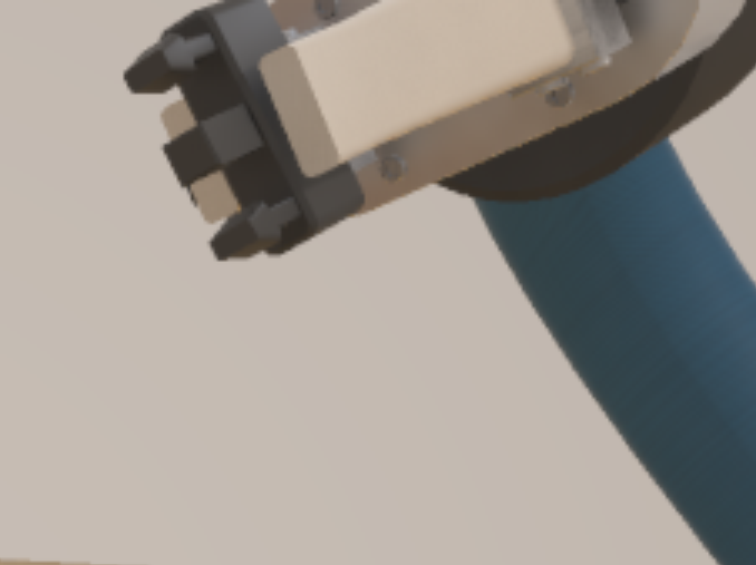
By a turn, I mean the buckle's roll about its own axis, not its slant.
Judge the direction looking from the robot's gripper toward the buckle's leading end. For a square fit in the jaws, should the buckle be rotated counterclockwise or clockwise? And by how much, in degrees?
5 deg counterclockwise
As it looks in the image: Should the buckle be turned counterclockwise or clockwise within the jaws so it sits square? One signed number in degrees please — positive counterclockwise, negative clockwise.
-5
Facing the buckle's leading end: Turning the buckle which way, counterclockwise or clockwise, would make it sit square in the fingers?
Clockwise
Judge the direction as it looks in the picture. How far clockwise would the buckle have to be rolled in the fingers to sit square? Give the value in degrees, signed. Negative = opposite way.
5
